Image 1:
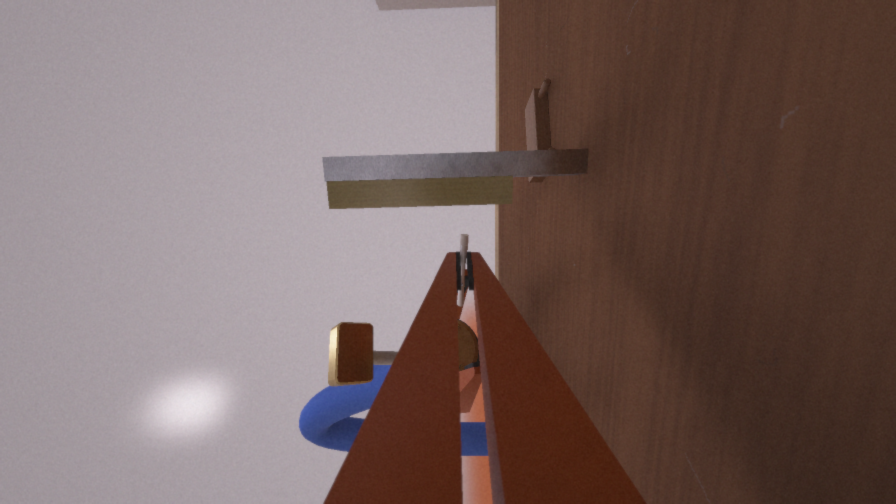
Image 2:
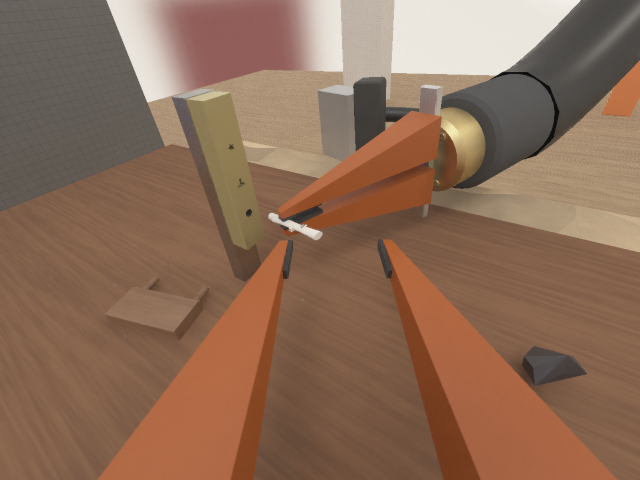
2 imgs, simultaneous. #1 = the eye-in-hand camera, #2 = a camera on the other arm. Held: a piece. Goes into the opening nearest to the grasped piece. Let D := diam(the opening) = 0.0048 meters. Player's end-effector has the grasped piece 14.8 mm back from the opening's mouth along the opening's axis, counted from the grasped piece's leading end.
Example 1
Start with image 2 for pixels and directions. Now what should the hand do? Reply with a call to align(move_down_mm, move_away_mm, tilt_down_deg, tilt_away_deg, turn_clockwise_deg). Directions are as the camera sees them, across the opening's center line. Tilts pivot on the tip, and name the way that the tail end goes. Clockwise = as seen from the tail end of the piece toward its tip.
align(2.5, -2.6, -2, 9, 0)
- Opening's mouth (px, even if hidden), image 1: [463, 204]
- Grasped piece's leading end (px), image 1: [464, 234]
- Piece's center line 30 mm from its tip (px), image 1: [461, 289]
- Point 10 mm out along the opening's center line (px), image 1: [464, 224]
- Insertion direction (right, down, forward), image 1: [-0.03, -0.98, -0.19]
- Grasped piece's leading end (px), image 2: [271, 216]
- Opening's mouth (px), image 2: [248, 213]
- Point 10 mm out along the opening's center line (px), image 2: [260, 217]
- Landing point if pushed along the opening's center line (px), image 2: [253, 210]
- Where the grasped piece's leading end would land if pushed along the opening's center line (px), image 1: [464, 205]
